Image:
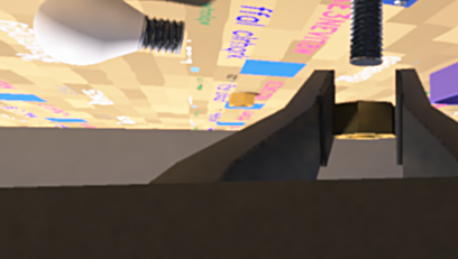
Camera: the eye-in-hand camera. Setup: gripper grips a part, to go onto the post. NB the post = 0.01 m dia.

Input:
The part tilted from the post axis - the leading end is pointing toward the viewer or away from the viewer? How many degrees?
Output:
0 deg
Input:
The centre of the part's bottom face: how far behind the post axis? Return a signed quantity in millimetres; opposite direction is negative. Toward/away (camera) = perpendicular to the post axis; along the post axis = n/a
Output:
0.1
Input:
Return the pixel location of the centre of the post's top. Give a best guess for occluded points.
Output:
(366, 63)
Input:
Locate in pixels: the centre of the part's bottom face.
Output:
(364, 104)
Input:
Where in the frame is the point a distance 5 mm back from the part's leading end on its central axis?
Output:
(364, 123)
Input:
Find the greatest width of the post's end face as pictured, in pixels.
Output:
34 px
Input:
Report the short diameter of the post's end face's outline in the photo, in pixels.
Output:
8 px
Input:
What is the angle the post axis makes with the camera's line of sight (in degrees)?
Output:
77 deg
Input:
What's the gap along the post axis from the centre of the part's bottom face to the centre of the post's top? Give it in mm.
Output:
11.6 mm
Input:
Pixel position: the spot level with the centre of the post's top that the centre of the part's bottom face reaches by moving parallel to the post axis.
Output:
(365, 63)
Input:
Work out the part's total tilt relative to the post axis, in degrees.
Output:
0 deg
